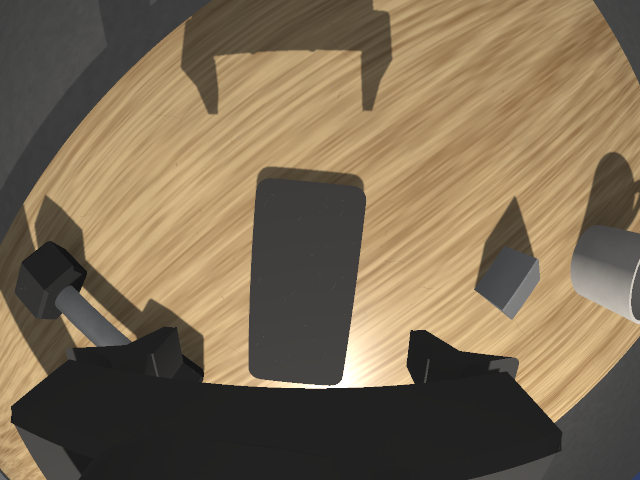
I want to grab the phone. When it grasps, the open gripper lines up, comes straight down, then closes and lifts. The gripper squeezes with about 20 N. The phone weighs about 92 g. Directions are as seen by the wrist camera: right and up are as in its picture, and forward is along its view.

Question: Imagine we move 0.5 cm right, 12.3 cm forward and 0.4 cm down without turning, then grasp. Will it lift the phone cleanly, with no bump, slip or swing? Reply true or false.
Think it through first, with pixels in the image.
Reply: Open fingertips: (253, 299) and (370, 299)
Their height above the table: 0.5 cm
Way in: a finger hits the phone at (251, 292).
Answer: false
